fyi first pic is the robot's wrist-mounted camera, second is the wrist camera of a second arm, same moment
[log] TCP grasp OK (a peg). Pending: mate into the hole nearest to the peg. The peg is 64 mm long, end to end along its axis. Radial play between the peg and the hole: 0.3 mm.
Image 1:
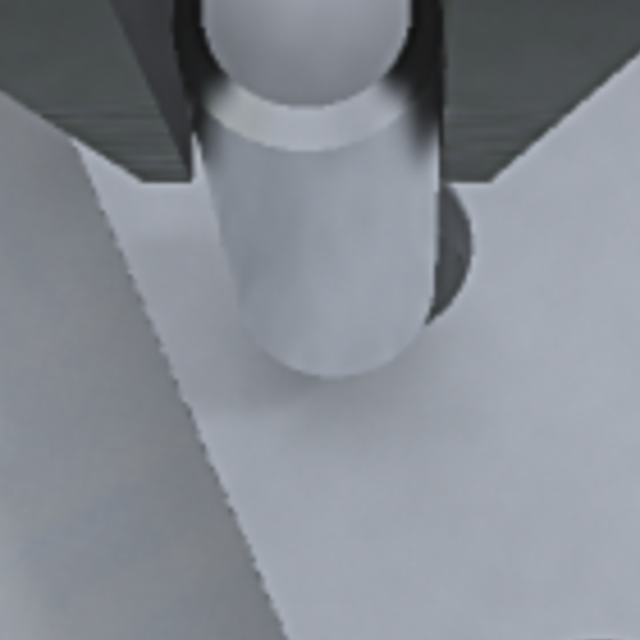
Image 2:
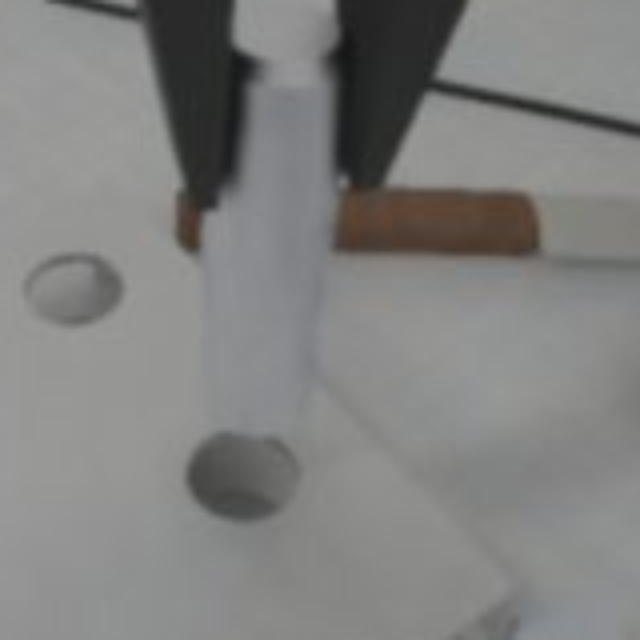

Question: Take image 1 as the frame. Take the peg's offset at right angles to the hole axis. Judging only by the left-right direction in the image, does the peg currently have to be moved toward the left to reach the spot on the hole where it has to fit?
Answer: No
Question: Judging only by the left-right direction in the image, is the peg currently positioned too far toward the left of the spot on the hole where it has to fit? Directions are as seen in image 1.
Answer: Yes
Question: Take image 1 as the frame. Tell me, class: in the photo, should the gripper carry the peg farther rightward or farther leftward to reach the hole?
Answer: It should carry it farther rightward.
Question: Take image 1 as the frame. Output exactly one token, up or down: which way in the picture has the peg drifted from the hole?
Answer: down
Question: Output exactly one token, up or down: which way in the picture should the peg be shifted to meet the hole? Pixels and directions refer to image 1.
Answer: up
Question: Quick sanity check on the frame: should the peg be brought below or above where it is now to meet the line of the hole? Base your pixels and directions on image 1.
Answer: Above
